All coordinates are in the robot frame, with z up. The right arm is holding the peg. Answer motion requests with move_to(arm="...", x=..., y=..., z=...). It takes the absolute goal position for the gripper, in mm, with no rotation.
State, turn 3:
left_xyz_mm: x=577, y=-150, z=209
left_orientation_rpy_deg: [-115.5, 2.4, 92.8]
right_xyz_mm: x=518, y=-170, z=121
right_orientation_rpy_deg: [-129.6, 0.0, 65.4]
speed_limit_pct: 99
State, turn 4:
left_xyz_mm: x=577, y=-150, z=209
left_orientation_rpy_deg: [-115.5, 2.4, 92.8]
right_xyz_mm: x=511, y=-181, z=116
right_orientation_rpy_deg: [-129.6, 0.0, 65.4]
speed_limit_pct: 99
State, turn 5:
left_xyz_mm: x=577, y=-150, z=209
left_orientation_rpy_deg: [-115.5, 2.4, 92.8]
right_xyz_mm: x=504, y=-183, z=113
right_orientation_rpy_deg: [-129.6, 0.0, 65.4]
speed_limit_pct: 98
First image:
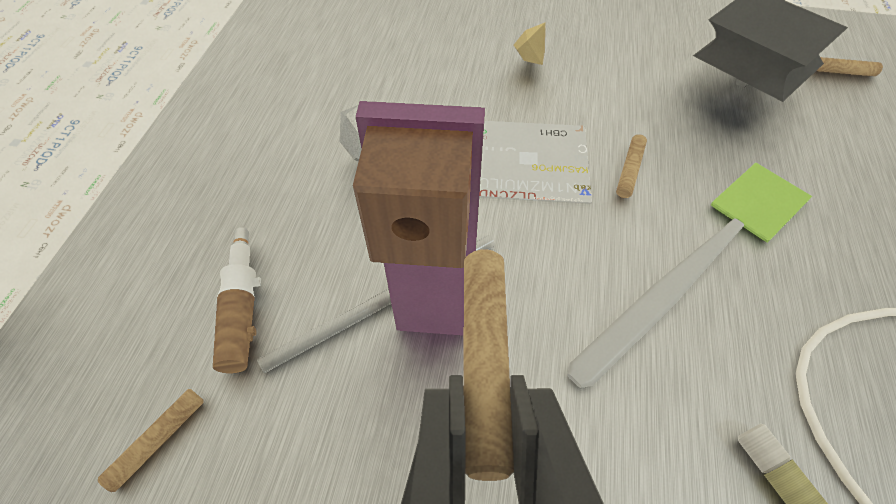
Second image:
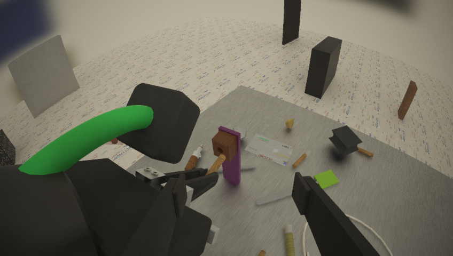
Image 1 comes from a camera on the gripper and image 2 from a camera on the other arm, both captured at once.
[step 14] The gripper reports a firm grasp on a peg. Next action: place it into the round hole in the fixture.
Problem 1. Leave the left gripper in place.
move_to(arm="left", x=577, y=-150, z=209)
